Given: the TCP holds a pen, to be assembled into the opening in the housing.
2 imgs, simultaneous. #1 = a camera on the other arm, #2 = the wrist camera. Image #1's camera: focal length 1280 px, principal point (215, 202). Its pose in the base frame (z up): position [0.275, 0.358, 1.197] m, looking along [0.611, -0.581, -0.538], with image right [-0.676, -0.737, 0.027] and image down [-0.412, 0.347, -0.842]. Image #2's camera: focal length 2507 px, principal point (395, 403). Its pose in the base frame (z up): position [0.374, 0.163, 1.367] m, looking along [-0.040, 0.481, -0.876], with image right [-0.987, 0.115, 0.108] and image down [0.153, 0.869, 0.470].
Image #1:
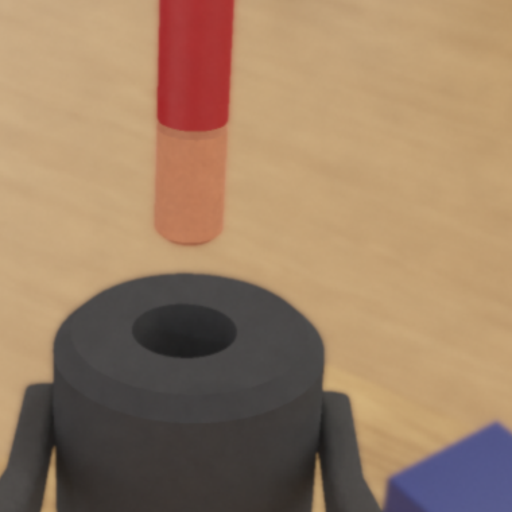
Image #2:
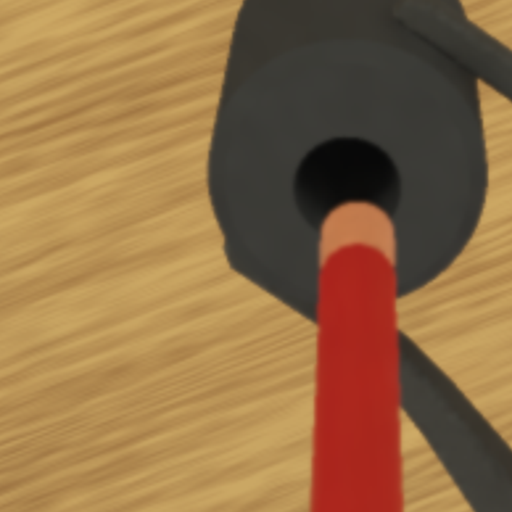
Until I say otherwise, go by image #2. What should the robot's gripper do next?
It's lined up and straight, so push it straight in.
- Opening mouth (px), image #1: (184, 330)
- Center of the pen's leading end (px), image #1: (188, 234)
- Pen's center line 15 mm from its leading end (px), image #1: (192, 110)
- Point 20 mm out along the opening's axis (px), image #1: (189, 175)
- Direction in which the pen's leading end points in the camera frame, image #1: [-0.04, 0.90, 0.43]
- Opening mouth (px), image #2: (347, 188)
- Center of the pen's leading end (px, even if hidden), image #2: (357, 233)
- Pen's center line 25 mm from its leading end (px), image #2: (357, 316)
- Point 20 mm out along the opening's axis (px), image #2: (345, 247)
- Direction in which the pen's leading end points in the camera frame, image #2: [-0.01, -0.40, 0.92]
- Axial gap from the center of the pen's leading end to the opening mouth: 13.3 mm
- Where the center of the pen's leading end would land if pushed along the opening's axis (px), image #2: (358, 194)
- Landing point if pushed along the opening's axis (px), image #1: (185, 336)
